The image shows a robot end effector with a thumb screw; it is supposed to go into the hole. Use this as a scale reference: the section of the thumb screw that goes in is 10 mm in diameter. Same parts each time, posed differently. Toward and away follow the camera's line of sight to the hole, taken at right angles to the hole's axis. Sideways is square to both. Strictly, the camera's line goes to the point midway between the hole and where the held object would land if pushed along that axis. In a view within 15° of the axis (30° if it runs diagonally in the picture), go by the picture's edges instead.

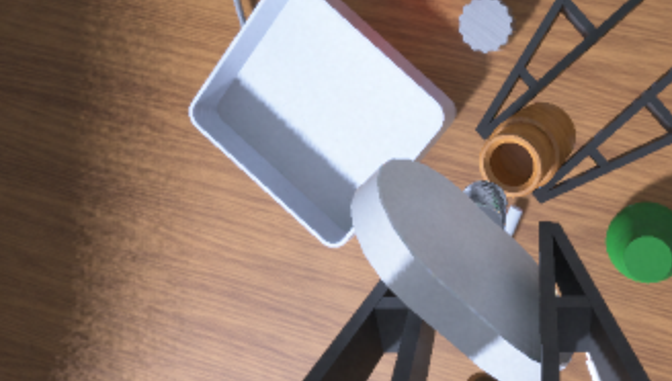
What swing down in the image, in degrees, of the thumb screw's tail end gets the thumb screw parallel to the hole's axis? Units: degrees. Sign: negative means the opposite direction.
-2
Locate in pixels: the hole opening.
[510, 165]
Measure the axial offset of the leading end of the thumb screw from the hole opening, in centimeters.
1.78 cm

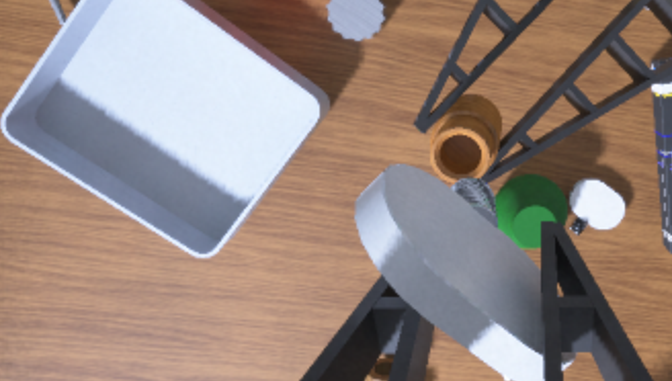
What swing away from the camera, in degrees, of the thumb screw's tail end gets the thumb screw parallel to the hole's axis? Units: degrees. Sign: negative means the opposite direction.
-1
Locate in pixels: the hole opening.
[460, 156]
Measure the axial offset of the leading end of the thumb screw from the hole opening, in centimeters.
3.03 cm

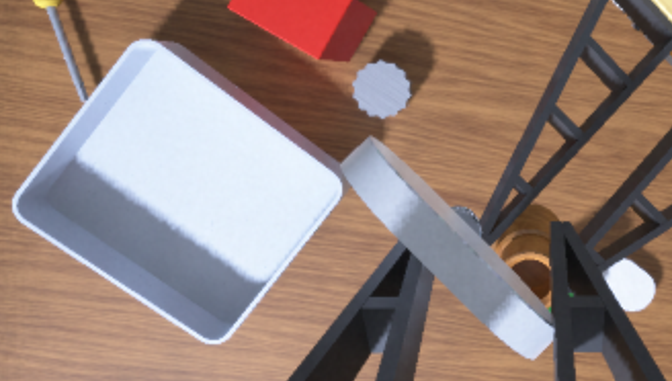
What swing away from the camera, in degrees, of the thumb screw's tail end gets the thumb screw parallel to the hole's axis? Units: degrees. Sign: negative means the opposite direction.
16
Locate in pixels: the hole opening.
[530, 282]
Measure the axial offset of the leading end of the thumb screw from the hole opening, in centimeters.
1.14 cm

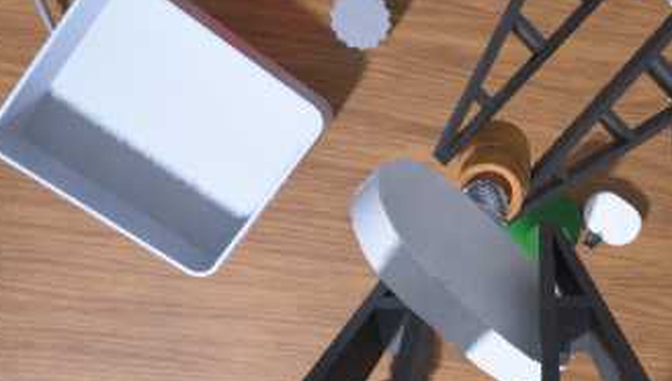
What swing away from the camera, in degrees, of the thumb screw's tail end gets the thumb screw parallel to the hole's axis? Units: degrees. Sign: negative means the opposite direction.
0
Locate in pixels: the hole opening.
[488, 195]
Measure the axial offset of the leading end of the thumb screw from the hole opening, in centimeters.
1.08 cm

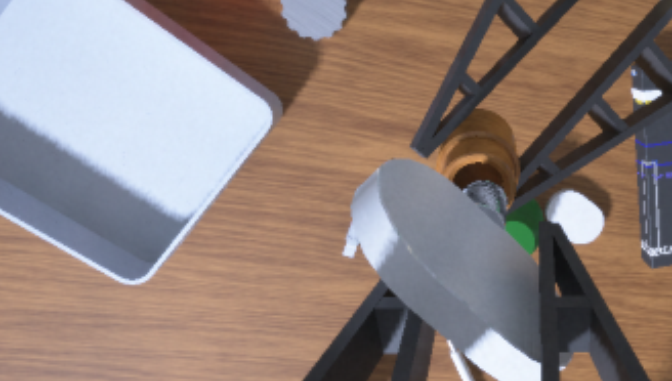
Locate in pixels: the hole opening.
[478, 189]
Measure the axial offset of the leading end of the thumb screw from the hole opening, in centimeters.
0.08 cm

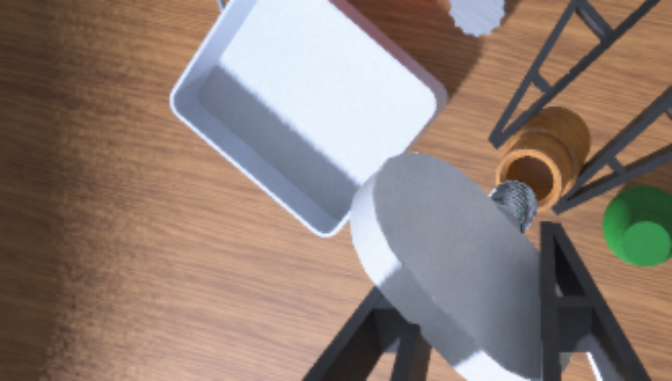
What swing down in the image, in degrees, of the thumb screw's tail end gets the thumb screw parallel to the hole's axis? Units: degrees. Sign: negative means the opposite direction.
0
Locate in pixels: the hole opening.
[528, 180]
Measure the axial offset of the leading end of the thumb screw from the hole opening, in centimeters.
1.08 cm

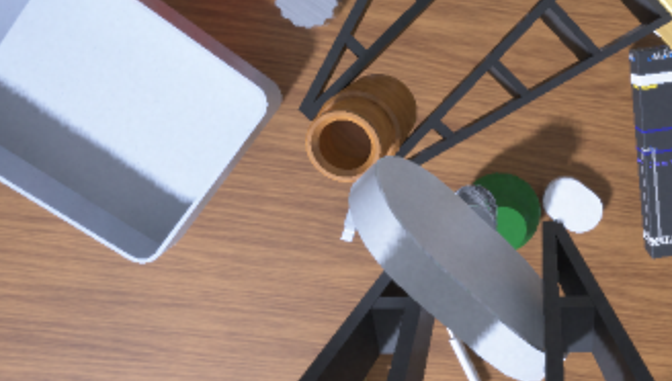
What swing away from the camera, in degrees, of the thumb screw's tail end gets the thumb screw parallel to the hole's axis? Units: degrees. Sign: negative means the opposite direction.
5
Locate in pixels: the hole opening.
[343, 146]
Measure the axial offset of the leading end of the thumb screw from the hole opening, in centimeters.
0.26 cm

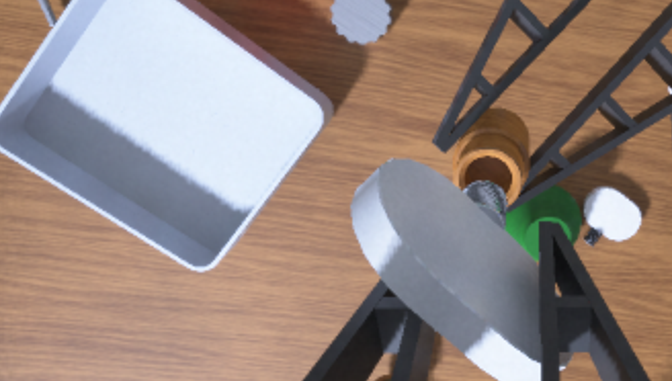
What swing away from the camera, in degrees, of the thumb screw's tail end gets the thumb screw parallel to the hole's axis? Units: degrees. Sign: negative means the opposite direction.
0
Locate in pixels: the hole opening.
[487, 180]
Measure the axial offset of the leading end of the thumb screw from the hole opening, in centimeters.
1.19 cm
